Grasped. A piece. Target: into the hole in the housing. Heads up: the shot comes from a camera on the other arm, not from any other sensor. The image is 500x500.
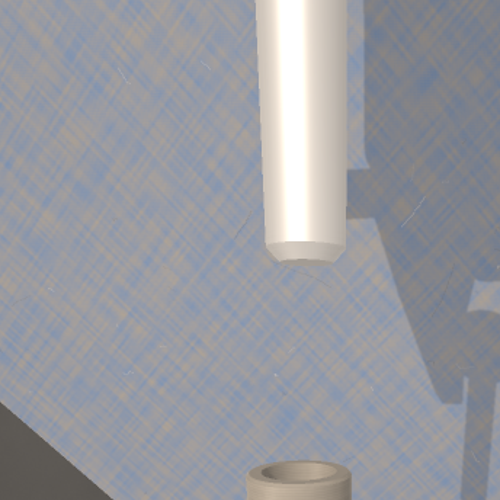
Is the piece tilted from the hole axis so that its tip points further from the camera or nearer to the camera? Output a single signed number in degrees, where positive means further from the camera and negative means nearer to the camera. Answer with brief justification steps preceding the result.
If it were straight, the piece would be seen about 97° from end-on
It's seen about 97° from end-on
Its rear end leans 97 - 97 = 0°
Answer: 0
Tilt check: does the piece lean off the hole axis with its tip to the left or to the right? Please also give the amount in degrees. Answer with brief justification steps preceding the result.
Tip at (306, 262)
20 mm back along its center line: (302, 45)
If it were straight, that would be at (300, 44)
The difference has a component of 1.9 px to the right
At about 9.92 px/mm, that's 1.9 / 9.92 = 0.2 mm
Its rear end leans asin(0.2 / 20) = 1° that way, so its tip points to the left
Answer: 1° left
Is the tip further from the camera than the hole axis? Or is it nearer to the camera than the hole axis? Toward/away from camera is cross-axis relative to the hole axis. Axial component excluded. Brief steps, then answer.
Tip at (306, 262), hole at (299, 471)
Gap along the axis ≈ 23.9 mm
Pushed straight in, it lands at (312, 468)
Its miss has a component of 2.5 px further from the camera
Scale that way ≈ 1.84 px/mm
Offset = 2.5 / 1.84 = 1.4 mm
Answer: further
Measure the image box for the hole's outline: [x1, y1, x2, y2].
[260, 462, 336, 480]
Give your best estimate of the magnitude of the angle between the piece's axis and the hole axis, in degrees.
1
